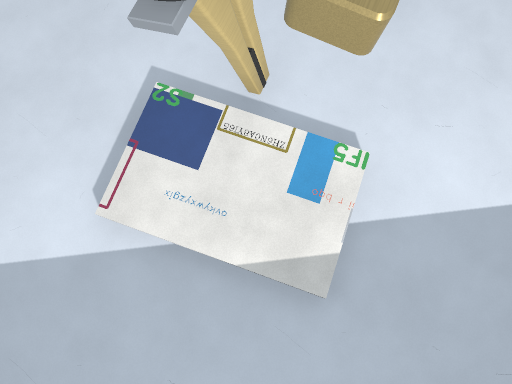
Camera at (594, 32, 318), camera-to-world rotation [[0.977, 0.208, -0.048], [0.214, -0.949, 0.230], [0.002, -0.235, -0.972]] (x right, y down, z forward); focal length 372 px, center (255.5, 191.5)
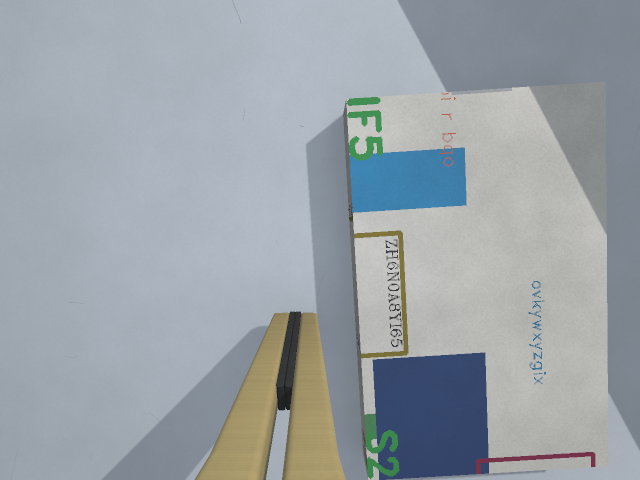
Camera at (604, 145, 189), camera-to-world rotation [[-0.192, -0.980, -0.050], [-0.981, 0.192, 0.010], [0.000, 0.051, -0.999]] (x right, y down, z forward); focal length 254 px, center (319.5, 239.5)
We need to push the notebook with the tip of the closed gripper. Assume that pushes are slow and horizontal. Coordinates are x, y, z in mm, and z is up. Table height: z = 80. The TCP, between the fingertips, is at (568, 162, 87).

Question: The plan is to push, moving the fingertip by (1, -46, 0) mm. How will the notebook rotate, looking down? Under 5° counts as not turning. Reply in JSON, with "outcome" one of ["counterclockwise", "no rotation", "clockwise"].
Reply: {"outcome": "no rotation"}

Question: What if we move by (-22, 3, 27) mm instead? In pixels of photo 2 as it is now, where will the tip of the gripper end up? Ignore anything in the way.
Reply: (292, 425)
